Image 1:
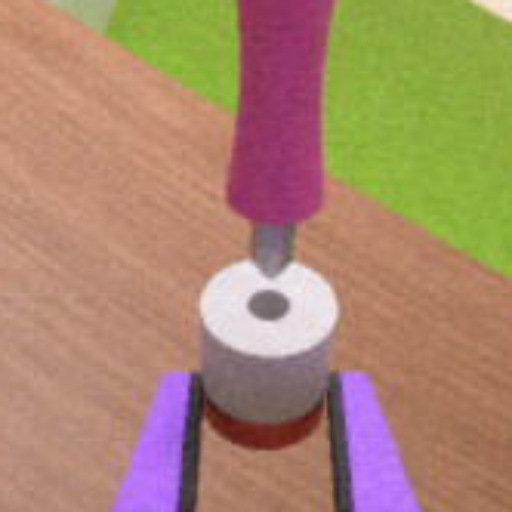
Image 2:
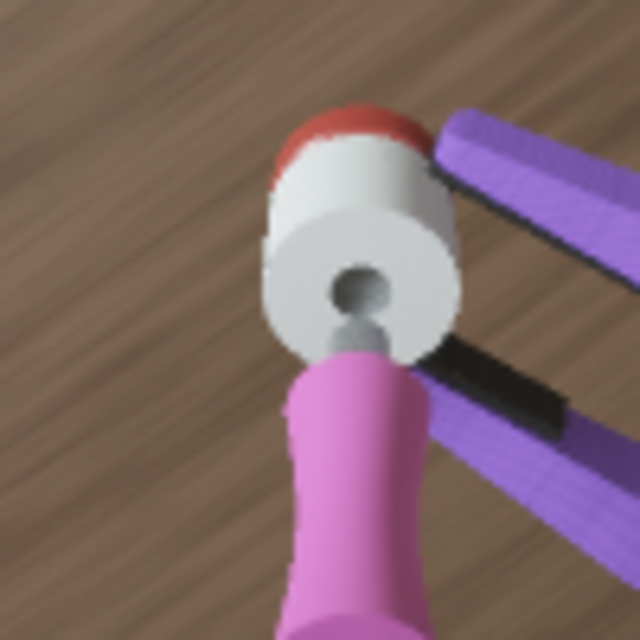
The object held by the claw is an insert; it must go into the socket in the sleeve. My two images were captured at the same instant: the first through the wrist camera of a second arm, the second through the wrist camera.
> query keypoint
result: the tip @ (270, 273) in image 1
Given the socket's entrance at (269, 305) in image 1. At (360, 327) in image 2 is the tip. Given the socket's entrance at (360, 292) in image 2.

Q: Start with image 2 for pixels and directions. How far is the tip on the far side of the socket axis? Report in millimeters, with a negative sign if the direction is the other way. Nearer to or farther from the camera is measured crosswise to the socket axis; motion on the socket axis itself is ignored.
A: 0.0
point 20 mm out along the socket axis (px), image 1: (274, 196)
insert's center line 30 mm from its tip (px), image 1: (280, 89)
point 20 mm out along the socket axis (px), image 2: (359, 408)
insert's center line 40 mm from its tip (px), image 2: (356, 599)
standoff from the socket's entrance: 6.4 mm
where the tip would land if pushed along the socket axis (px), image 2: (360, 292)
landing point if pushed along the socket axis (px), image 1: (269, 305)
